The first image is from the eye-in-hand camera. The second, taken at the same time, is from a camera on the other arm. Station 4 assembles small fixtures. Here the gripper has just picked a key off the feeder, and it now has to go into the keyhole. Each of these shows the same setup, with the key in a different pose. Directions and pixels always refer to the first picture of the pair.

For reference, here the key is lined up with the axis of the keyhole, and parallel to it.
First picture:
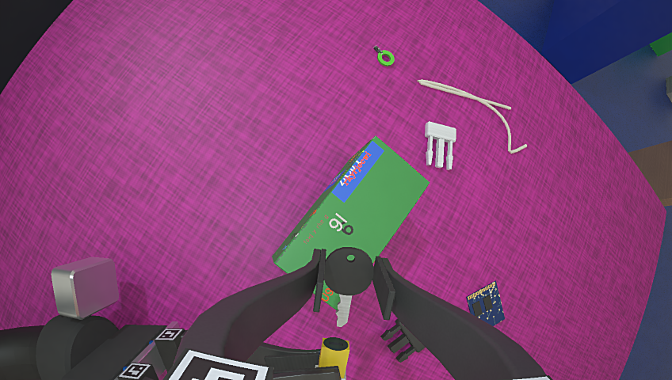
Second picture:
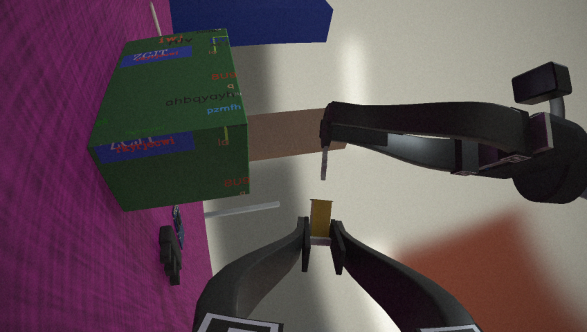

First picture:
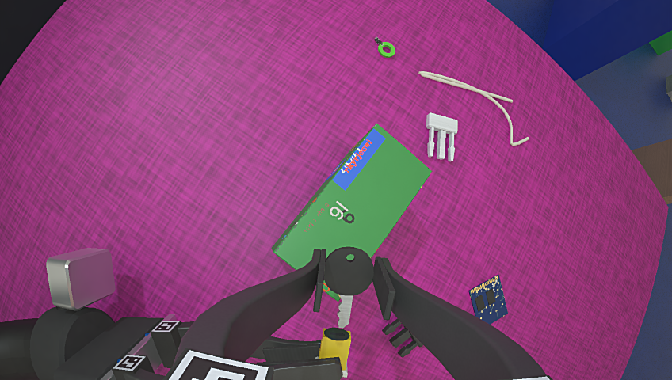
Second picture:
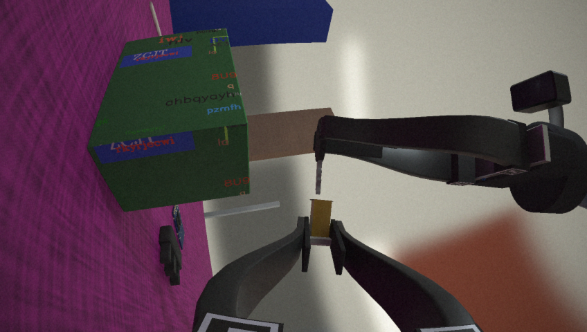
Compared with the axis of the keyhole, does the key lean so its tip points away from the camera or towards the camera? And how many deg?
Towards, 2°
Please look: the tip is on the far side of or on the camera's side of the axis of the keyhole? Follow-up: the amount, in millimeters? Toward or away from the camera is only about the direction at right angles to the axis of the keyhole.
Far side, 2.2 mm
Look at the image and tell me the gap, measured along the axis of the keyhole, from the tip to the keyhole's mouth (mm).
3.5 mm

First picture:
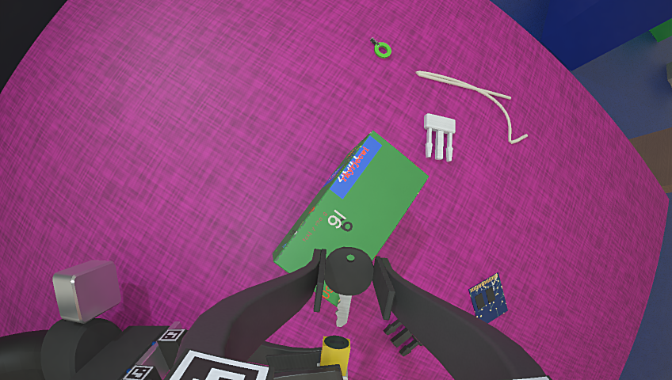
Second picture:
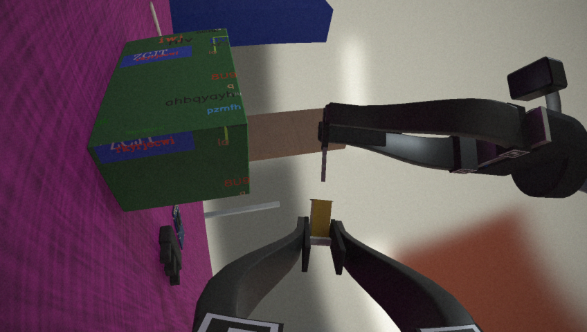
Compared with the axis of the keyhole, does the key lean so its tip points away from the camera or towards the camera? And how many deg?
Towards, 2°
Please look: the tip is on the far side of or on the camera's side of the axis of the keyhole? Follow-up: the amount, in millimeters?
Camera's side, 0.1 mm
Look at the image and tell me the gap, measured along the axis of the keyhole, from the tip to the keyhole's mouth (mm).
10.6 mm

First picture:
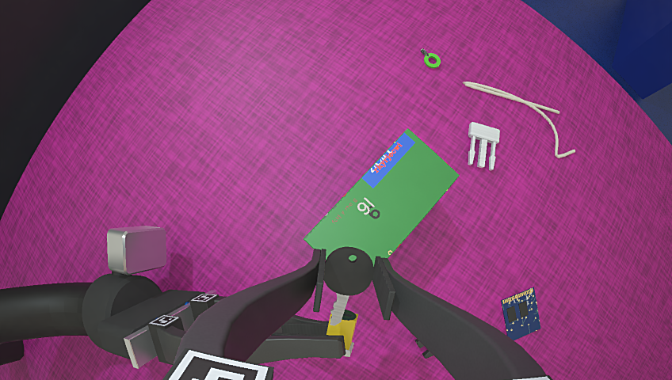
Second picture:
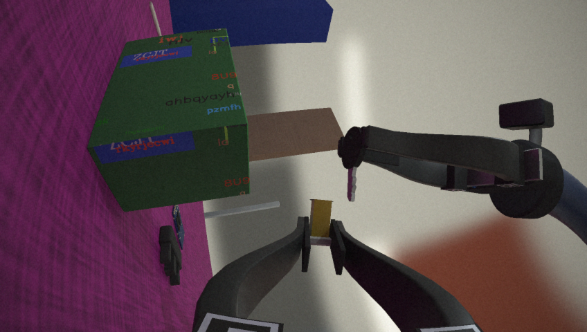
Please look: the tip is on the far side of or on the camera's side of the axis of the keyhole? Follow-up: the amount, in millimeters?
Camera's side, 15.7 mm
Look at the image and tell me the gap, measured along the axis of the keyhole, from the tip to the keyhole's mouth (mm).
0.9 mm

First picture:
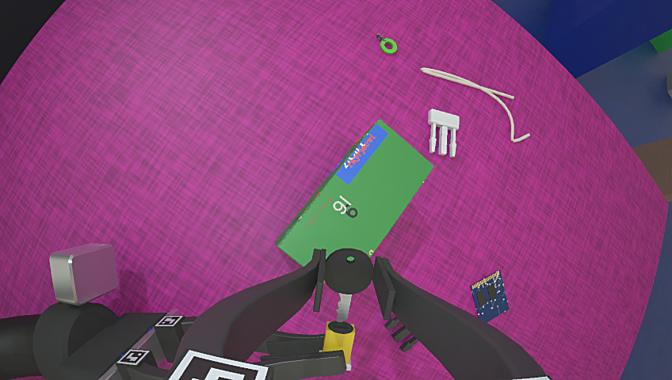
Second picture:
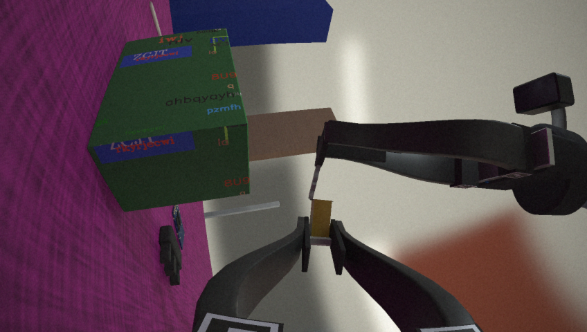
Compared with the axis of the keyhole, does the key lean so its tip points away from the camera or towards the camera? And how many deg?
Away, 9°
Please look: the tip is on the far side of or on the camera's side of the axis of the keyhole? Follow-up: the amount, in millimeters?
Far side, 6.1 mm
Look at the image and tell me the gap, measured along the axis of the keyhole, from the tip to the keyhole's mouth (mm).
0.3 mm
